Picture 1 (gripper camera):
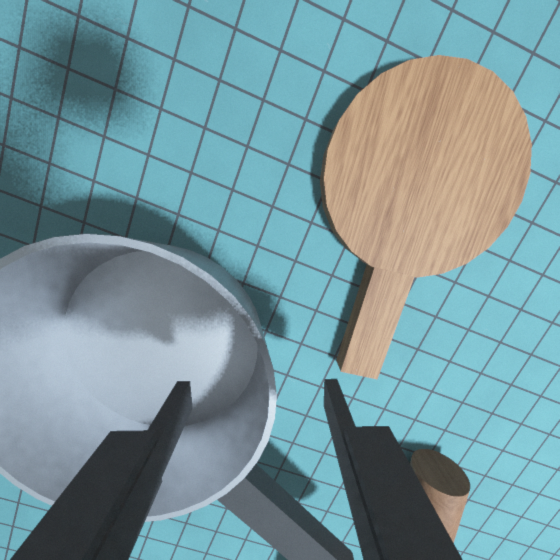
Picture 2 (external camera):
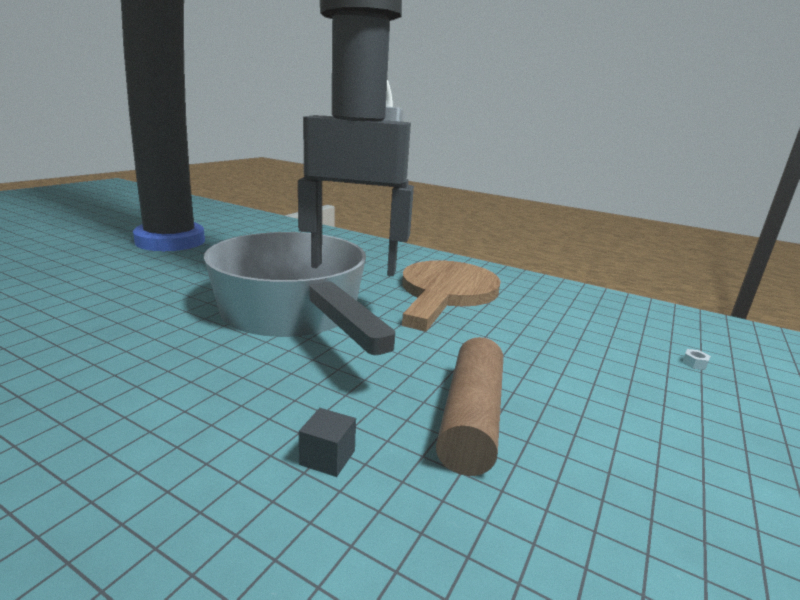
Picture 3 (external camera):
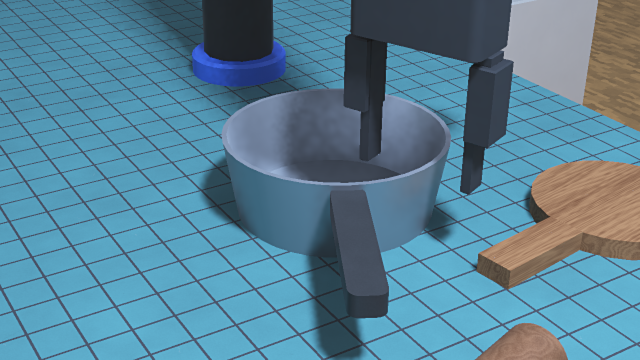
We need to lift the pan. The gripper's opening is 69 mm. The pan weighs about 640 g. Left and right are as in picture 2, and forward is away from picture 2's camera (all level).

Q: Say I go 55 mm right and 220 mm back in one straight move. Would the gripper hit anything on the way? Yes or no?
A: Yes
